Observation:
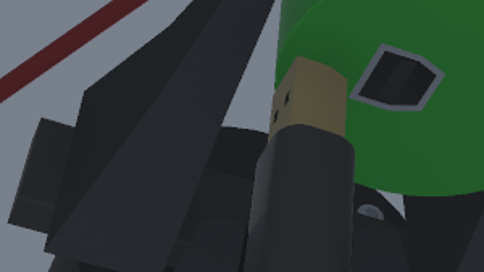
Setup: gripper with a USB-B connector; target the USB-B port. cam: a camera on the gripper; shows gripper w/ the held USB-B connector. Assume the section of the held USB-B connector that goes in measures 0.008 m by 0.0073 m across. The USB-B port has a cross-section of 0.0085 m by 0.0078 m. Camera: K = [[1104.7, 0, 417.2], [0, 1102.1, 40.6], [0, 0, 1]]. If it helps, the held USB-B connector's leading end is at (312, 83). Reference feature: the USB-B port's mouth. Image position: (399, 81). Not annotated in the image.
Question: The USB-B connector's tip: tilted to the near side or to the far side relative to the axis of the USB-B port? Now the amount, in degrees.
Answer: near side, 3°
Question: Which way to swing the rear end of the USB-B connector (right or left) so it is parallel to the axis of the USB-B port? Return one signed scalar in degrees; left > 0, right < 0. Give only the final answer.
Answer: -1
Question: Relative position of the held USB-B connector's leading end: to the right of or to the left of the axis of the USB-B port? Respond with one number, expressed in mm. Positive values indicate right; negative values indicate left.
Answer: -11.0
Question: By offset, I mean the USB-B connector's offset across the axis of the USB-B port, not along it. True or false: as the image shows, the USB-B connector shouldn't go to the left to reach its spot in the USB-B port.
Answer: True
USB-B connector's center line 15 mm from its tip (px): (304, 176)
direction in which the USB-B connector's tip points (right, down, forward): [-0.01, -0.70, 0.72]
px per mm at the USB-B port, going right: 7.9
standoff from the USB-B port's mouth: 0.3 mm
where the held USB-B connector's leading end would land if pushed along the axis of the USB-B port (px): (312, 81)
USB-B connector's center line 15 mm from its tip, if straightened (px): (307, 172)
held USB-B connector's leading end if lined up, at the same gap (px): (399, 83)
